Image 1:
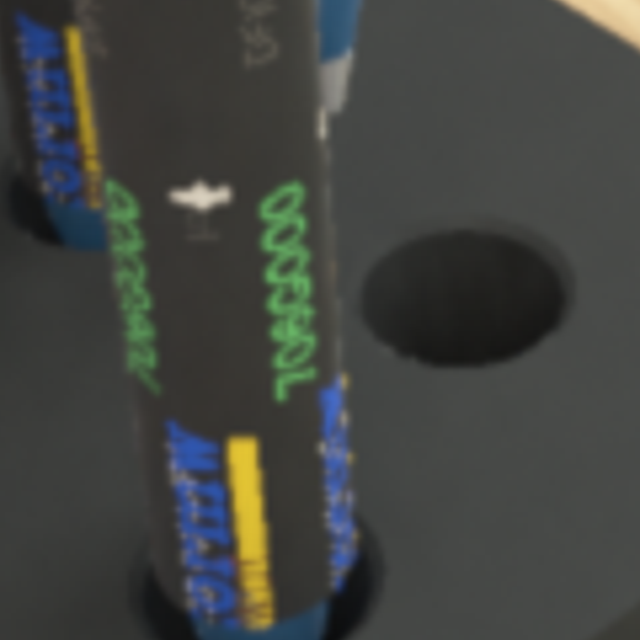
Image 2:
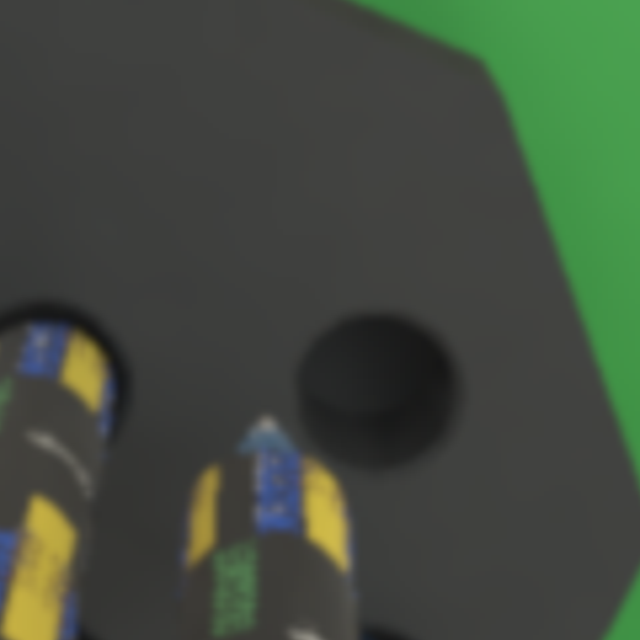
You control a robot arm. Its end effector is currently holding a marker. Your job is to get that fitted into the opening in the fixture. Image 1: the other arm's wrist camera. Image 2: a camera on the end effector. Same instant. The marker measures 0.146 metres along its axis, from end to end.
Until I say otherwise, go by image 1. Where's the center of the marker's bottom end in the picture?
(332, 107)
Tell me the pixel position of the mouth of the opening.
(461, 288)
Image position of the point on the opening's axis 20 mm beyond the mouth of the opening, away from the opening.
(455, 93)
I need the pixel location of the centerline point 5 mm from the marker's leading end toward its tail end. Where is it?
(326, 59)
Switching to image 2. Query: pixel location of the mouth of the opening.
(375, 395)
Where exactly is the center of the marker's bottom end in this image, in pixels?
(266, 426)
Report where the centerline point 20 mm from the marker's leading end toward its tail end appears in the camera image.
(266, 502)
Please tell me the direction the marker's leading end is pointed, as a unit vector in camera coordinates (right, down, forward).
[0.00, -0.34, 0.94]
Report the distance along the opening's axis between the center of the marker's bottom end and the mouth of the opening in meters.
0.015 m
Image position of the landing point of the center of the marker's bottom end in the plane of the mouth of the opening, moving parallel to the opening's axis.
(265, 387)
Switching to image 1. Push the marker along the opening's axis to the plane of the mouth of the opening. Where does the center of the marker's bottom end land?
(341, 246)
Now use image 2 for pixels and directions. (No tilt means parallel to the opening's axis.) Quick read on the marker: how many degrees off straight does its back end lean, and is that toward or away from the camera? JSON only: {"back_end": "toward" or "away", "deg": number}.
{"back_end": "away", "deg": 4}
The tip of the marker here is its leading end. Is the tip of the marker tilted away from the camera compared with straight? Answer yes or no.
no
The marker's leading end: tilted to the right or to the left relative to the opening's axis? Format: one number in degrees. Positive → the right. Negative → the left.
1
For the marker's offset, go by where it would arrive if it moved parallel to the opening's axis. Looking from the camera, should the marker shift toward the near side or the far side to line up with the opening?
Far side
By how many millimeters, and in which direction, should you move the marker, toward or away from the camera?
2 mm away from the camera
